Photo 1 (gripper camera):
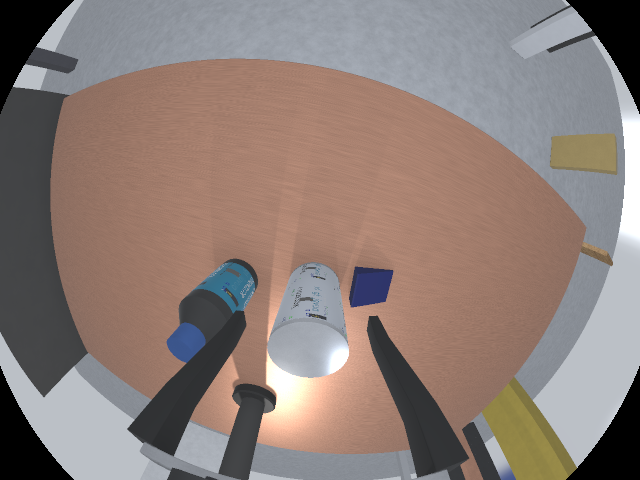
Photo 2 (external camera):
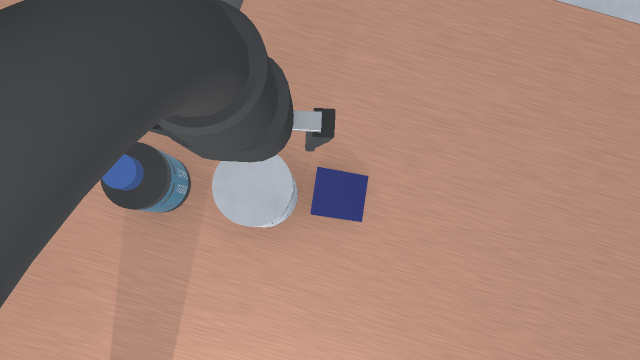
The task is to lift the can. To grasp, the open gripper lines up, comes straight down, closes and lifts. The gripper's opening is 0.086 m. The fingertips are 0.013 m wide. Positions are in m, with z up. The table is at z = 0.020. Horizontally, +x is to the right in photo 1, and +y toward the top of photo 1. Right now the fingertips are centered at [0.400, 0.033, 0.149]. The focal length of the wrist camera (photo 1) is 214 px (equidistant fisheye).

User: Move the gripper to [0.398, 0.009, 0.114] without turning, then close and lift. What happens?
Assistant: It's held firmly, and lifts cleanly.

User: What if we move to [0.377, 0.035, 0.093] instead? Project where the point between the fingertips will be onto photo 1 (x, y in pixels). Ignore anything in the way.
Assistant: [285, 283]

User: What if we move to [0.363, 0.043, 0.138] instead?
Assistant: [256, 301]
